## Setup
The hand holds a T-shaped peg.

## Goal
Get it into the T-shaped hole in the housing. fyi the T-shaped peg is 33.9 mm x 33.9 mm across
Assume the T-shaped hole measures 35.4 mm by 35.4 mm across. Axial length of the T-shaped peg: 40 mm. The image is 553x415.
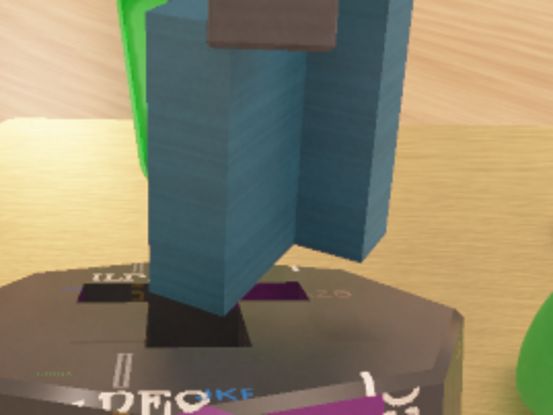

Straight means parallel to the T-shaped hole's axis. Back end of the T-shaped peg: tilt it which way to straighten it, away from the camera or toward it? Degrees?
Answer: Away from the camera, 19°
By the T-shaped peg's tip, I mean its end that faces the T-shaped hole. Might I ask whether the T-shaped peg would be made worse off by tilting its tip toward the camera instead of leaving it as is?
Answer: No
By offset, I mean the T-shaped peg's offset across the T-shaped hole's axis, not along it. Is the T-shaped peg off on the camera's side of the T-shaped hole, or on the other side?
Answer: the other side
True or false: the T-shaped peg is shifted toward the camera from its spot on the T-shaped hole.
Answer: False
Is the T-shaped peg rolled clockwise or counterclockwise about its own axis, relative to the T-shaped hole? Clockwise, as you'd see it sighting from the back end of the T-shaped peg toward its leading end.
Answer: Clockwise
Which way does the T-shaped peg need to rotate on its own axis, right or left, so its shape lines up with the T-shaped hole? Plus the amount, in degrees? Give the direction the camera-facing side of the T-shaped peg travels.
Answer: 32 deg right
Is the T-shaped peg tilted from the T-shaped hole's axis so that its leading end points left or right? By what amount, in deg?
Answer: 1 deg left
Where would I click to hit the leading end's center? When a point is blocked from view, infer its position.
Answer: (241, 251)
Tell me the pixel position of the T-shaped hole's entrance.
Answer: (194, 310)
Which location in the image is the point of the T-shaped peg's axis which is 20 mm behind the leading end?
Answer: (246, 130)
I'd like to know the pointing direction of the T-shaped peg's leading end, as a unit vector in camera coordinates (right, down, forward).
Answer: [0.00, 0.90, 0.44]
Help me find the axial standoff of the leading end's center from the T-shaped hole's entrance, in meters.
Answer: 0.007
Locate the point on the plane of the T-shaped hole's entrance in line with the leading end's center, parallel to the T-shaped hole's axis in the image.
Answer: (241, 296)
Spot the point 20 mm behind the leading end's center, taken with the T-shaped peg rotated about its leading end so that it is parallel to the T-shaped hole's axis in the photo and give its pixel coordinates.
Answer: (241, 120)
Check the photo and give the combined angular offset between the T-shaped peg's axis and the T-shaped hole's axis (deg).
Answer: 19
